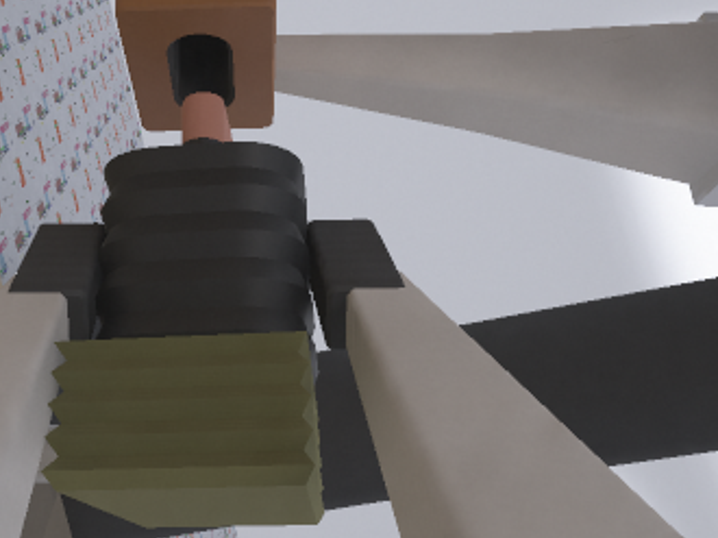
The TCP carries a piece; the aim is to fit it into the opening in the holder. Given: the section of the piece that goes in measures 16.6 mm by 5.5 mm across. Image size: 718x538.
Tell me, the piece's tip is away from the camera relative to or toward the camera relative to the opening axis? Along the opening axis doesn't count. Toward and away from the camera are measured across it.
away

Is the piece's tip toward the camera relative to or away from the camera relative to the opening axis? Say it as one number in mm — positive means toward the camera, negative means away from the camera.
-1.7

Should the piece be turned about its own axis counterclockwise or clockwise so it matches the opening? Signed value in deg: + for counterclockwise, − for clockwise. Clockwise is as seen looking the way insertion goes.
-5

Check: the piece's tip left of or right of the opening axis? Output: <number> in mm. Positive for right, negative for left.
0.9

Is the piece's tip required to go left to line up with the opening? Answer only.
yes

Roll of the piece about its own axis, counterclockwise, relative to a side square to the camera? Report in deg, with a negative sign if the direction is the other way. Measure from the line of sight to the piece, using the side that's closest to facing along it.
8

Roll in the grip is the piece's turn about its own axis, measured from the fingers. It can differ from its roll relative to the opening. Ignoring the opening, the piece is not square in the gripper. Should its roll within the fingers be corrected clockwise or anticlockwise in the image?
Clockwise
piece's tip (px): (209, 122)
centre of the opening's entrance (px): (202, 76)
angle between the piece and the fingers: 45 degrees
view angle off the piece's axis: 60 degrees
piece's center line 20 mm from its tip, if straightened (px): (210, 265)
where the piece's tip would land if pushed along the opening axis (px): (208, 82)
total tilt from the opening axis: 0 degrees
